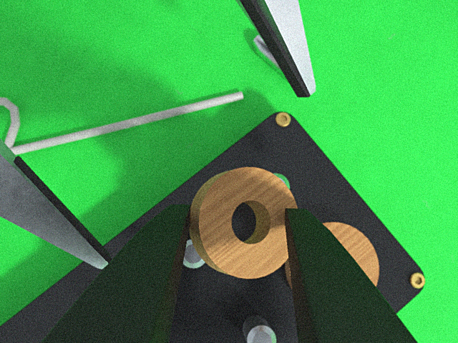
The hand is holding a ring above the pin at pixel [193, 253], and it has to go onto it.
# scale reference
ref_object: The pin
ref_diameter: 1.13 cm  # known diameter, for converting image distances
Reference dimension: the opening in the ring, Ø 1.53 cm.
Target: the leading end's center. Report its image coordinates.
(238, 221)
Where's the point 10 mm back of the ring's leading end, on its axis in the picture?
(249, 222)
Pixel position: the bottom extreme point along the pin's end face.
(193, 263)
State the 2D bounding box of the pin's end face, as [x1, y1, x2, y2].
[183, 244, 202, 263]
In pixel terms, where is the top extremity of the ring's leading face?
(238, 170)
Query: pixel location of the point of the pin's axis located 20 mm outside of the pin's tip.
(191, 255)
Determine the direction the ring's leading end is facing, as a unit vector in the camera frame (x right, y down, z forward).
[-0.39, 0.10, 0.92]
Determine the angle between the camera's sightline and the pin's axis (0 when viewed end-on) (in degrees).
3 degrees
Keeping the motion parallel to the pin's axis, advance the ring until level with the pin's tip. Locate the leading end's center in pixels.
(236, 222)
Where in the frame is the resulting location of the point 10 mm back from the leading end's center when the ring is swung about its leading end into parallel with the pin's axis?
(239, 220)
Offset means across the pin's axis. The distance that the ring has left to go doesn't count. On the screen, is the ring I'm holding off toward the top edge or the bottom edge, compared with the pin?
top
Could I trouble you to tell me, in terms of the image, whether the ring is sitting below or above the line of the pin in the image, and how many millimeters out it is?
Above, 12.1 mm
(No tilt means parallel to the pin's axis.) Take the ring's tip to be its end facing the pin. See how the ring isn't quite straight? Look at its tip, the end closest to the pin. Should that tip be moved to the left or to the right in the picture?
Right
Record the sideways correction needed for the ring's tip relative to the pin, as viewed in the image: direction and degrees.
Right, 20°
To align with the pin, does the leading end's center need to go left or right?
Left
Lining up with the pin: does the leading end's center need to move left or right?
Left
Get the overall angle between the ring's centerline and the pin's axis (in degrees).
20 degrees
